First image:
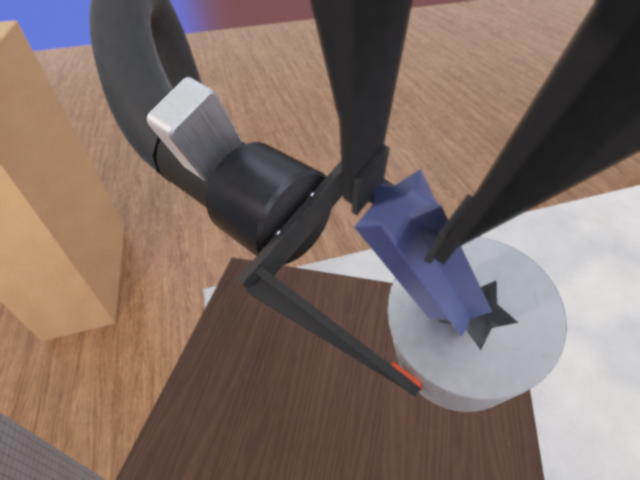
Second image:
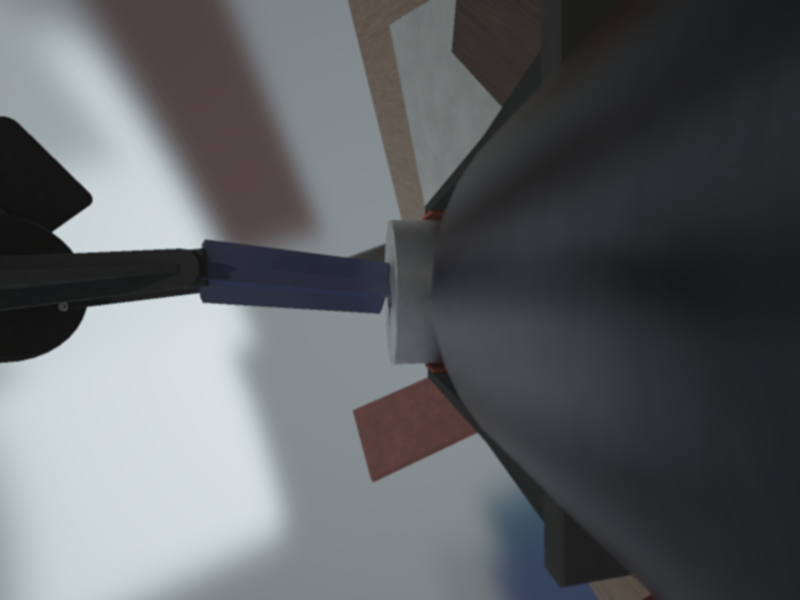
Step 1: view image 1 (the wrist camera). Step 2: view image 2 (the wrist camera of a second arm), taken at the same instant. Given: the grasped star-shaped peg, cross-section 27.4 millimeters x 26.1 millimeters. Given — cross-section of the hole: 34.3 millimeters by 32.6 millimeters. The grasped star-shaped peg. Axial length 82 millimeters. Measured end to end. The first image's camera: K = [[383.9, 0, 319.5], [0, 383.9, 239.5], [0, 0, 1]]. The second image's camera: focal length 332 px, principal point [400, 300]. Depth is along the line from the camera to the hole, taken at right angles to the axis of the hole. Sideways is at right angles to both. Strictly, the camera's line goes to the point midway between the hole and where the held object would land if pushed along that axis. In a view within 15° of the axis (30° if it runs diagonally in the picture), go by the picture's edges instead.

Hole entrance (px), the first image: [476, 310]
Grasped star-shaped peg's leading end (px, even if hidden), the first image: [458, 306]
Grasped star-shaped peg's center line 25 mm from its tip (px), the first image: [444, 283]
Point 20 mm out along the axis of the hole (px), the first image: [482, 296]
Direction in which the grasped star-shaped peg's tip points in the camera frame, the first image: [0.49, 0.50, 0.71]
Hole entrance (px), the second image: [389, 294]
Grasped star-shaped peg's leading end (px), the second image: [383, 286]
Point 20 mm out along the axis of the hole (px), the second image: [352, 294]
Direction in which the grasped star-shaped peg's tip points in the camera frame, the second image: [0.91, 0.07, 0.40]
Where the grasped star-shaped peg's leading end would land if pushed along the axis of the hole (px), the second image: [390, 286]
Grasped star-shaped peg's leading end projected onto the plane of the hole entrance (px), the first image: [458, 309]
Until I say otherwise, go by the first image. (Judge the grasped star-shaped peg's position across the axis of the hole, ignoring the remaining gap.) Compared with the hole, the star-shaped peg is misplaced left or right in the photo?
Left
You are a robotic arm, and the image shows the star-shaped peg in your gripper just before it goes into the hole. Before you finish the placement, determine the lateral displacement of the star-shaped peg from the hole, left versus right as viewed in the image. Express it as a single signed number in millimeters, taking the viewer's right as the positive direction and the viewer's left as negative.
-7.2 mm
